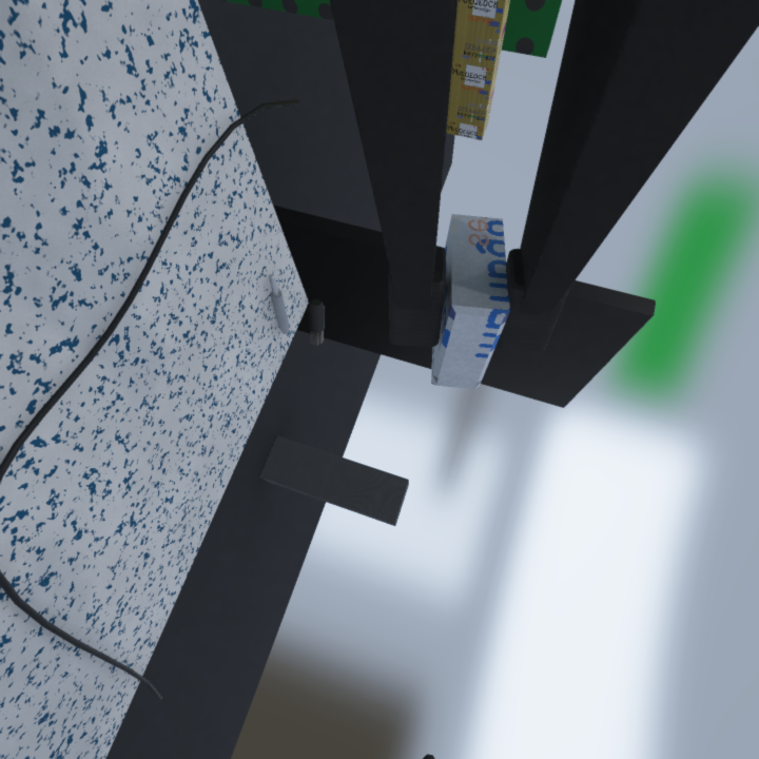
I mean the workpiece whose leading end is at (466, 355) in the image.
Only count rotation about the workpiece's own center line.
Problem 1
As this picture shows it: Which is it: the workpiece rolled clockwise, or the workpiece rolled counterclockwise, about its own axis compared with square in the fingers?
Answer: clockwise

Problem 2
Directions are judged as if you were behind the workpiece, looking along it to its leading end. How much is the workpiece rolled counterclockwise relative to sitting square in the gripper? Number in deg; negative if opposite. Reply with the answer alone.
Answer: 4.8

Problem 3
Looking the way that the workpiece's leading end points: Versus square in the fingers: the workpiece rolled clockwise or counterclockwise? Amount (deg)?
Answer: counterclockwise, 4.8 degrees

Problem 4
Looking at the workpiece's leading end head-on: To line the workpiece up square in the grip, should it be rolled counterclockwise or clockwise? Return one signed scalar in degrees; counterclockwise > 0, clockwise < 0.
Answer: 4.8
